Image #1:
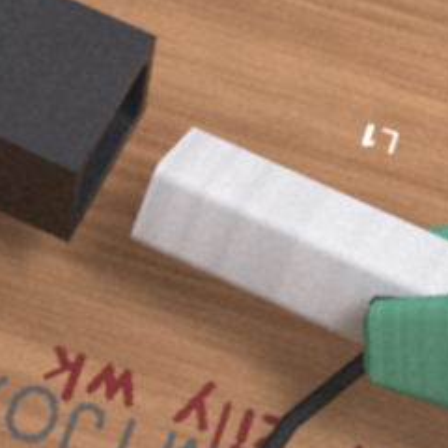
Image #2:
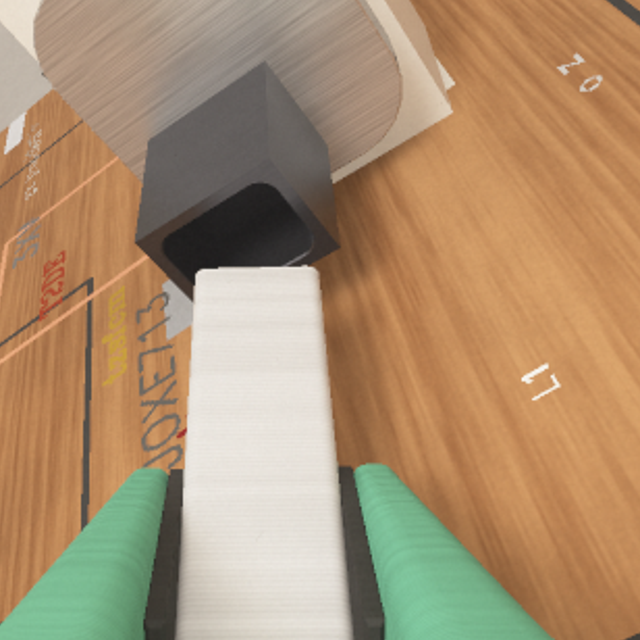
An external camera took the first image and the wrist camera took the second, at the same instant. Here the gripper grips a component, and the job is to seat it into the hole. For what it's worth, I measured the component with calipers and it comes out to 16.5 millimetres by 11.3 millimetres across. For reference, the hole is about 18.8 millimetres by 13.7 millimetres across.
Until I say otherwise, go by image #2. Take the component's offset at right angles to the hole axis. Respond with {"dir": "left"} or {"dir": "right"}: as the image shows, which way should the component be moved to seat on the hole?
{"dir": "left"}
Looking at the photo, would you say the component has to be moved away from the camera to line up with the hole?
No
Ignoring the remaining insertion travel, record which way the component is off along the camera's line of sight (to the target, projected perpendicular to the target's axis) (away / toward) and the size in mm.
Away, 4 mm
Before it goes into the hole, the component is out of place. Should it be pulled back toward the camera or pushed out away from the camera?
Pulled back
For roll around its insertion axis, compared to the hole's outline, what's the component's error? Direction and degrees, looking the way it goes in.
Clockwise 34°
